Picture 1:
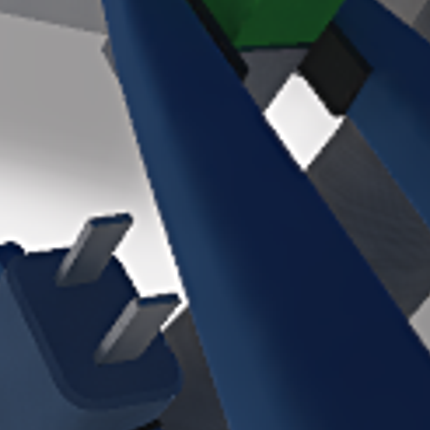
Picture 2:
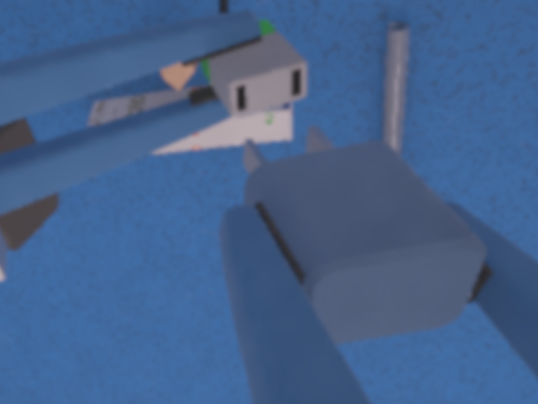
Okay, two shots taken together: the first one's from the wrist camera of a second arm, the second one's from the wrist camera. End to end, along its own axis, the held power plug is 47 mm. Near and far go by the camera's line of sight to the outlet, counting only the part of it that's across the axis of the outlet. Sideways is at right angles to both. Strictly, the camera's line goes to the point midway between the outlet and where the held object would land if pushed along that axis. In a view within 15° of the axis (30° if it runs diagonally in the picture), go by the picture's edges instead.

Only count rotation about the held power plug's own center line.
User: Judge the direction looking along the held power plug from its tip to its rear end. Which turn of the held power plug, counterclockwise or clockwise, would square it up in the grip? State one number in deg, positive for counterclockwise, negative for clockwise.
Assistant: 13
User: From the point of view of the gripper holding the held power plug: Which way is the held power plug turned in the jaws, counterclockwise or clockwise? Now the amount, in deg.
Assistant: 13° counterclockwise
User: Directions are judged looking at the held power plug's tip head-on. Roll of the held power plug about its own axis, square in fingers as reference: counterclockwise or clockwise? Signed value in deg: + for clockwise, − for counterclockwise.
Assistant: 13
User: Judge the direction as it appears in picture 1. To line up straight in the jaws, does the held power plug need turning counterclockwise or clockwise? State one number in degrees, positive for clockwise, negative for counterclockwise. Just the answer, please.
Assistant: -13
